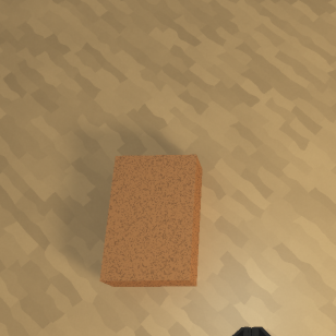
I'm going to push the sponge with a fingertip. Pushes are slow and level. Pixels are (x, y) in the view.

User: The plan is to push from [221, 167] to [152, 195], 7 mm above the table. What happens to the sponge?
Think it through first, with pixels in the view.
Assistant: In the view, it goes mostly left.
The center of mass is at [155, 220].
The push's line passes above the center of mass.
Pushing left, above the center of mass, turns it counterclockwise.
Answer: It slides, and turns counterclockwise by about 30° (seen from above).
